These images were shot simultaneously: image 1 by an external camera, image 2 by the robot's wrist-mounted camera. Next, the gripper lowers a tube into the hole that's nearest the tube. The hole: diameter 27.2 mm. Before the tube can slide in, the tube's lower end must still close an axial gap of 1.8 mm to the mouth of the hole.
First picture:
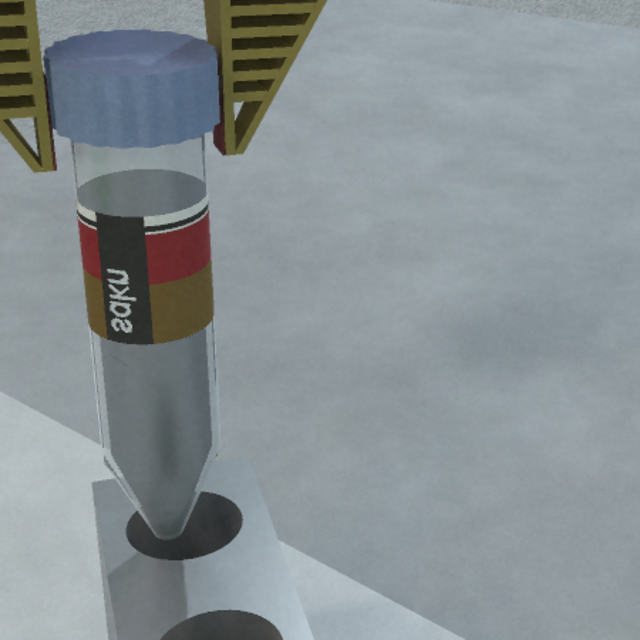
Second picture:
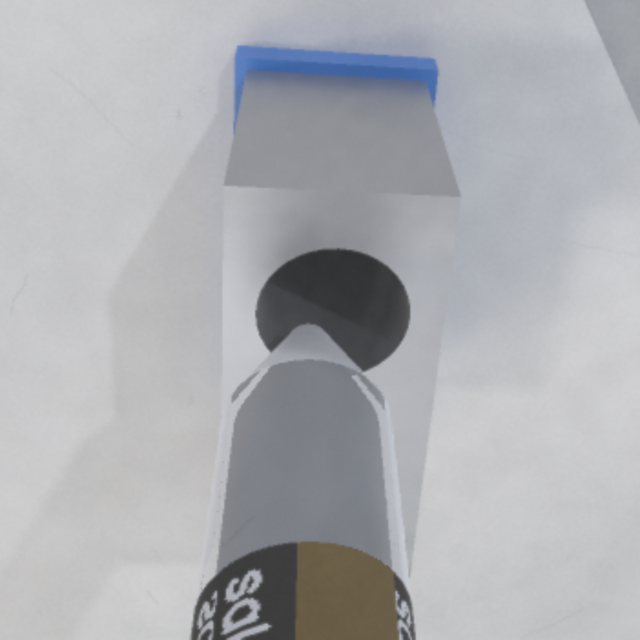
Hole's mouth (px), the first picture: [185, 524]
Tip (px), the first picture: [168, 531]
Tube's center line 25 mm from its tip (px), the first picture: [161, 442]
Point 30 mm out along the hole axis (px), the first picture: [177, 418]
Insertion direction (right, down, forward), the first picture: [-0.07, 0.90, 0.43]
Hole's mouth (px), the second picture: [333, 315]
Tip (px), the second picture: [308, 339]
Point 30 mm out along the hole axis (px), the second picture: [336, 429]
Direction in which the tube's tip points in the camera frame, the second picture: [-0.09, -0.45, 0.89]
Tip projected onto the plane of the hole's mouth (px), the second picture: [308, 333]
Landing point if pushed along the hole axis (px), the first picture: [169, 537]

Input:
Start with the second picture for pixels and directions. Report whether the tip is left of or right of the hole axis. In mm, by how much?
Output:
4.5 mm left

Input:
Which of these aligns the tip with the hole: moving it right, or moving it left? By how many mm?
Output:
4.5 mm right

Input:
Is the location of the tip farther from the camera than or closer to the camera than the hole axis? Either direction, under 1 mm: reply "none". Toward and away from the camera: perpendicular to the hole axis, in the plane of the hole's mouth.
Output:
Farther
